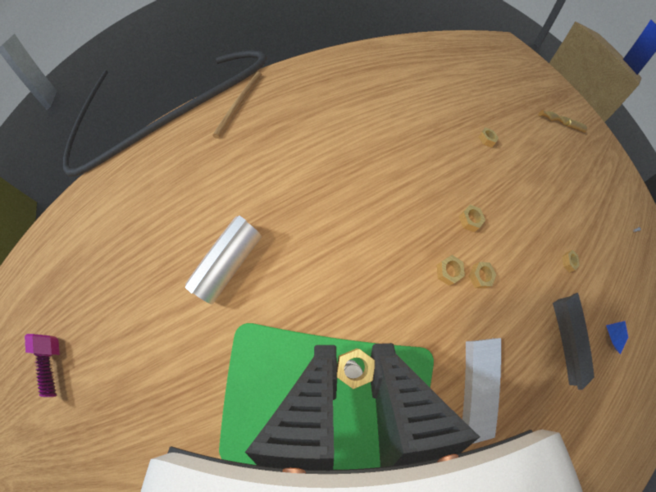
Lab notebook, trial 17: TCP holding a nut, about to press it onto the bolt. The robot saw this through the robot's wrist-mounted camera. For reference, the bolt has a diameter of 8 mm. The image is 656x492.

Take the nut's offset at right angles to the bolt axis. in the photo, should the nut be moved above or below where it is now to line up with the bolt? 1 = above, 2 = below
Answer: 2
